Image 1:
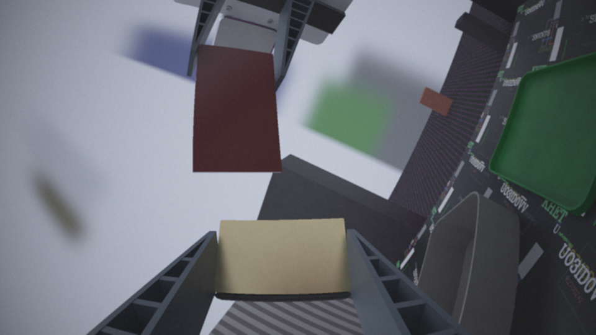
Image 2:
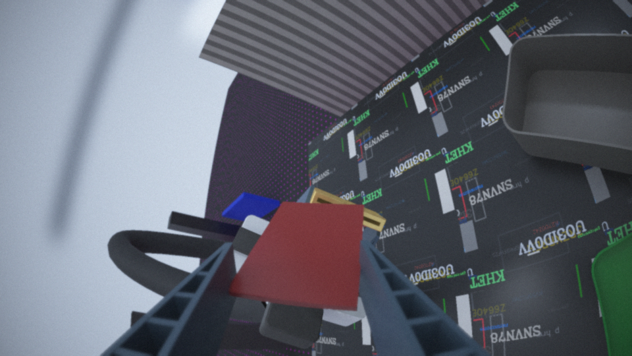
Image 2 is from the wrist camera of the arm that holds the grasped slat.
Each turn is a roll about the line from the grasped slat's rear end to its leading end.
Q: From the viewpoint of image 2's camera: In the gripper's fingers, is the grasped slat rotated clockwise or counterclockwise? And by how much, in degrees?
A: counterclockwise, 2 deg

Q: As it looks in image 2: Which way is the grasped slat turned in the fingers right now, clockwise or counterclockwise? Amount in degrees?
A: counterclockwise, 2 deg
